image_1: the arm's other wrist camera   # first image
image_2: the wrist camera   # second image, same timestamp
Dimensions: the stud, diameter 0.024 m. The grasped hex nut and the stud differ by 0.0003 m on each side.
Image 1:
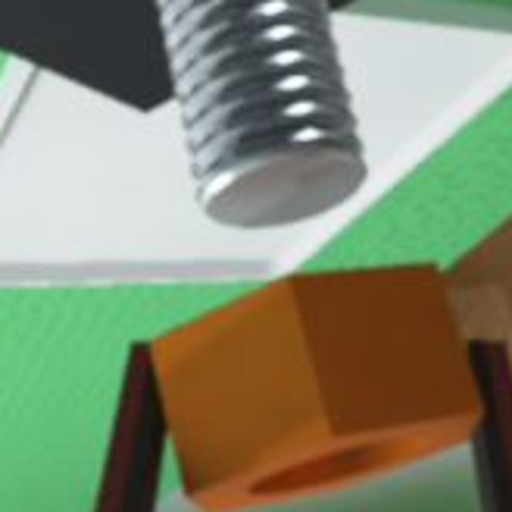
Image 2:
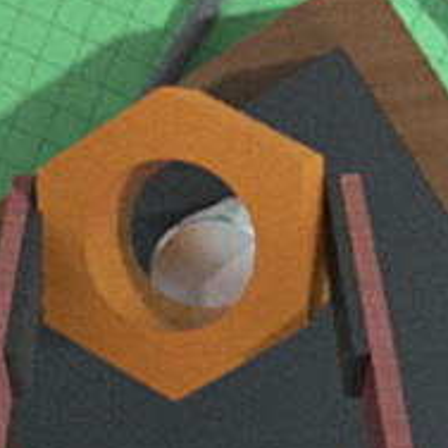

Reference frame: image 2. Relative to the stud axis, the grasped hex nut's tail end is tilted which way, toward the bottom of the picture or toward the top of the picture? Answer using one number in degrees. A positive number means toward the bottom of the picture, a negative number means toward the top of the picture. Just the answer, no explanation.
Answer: 0
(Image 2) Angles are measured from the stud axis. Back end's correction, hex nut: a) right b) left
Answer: a
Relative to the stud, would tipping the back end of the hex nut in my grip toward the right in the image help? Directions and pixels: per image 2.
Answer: Yes
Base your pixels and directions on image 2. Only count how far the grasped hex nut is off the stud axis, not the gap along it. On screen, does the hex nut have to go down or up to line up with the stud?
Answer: Down
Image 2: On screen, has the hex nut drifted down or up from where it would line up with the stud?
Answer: Up
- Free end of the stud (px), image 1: (285, 195)
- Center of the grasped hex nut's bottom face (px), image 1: (298, 322)
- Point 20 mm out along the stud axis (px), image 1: (317, 336)
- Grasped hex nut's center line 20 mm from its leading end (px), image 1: (337, 463)
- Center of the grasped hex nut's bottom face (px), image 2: (204, 230)
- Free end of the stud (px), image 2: (212, 282)
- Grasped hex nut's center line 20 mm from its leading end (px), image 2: (168, 246)
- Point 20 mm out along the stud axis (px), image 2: (187, 303)
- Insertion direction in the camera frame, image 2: [0.22, 0.02, 0.98]
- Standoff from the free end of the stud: 14.5 mm
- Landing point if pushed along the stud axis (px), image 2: (221, 220)
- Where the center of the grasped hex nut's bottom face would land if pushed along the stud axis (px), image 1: (277, 226)
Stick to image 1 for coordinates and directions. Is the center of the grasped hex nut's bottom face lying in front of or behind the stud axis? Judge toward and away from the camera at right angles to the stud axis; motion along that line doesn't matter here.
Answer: Behind
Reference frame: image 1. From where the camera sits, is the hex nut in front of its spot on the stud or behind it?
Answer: behind
